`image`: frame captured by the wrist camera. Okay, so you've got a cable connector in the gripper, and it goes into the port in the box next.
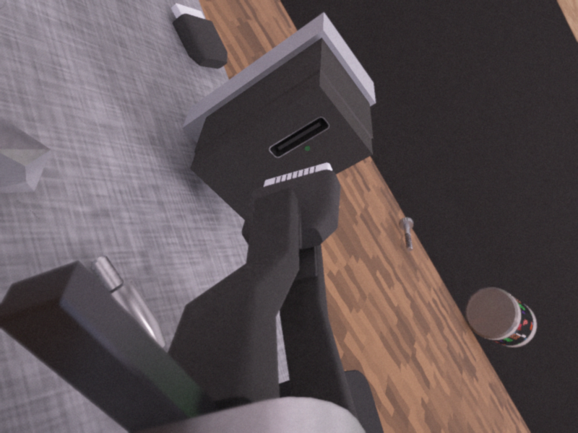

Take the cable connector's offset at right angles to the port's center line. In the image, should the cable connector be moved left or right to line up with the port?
Left
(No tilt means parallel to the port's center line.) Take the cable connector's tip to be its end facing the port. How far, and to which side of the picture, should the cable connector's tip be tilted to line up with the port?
3.2° to the left
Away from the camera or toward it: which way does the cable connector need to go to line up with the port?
toward
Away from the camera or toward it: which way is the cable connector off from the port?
away
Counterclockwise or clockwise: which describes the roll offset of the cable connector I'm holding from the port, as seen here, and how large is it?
Clockwise, 13.7°.
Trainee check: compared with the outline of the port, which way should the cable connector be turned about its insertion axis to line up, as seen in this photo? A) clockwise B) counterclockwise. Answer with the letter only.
B
